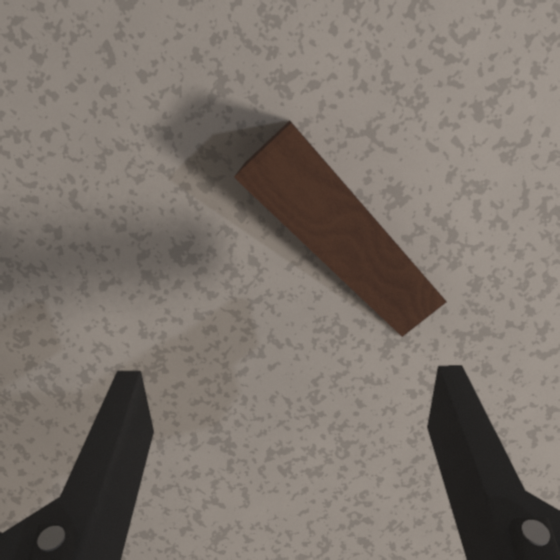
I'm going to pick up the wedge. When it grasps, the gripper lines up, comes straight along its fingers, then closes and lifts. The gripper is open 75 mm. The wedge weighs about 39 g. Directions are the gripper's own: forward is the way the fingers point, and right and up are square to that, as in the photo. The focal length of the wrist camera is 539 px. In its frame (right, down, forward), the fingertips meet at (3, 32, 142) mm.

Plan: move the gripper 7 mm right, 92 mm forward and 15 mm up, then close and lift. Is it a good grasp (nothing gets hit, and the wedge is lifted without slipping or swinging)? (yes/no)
yes
